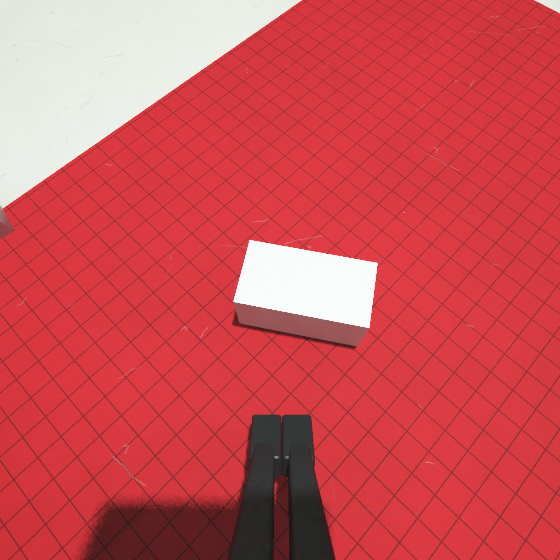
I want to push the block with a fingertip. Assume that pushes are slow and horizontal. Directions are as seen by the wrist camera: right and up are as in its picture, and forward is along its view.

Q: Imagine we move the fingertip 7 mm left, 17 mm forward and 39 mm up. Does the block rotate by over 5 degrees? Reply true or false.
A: true

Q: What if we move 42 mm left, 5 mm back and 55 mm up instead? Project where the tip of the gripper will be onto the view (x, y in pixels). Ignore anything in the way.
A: (145, 251)

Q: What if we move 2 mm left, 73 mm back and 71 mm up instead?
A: (267, 115)
